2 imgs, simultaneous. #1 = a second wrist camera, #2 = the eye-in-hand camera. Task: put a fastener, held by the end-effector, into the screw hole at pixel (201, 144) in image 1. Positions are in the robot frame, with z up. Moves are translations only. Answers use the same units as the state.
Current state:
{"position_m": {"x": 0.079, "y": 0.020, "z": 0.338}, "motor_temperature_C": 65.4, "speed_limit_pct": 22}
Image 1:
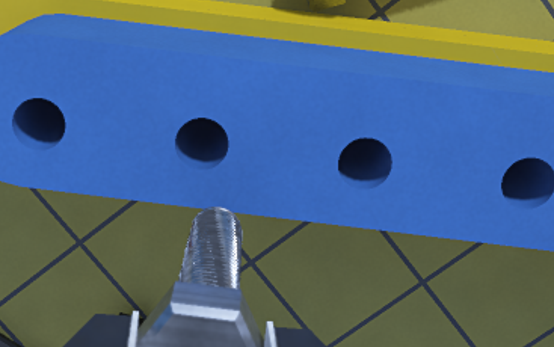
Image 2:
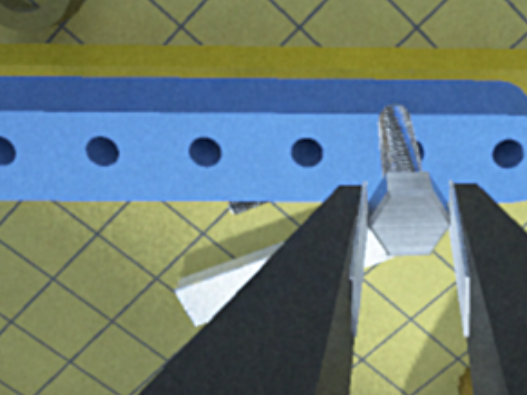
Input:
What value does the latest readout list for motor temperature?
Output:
65.4 C
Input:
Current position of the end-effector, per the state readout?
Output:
{"x": 0.079, "y": 0.020, "z": 0.338}
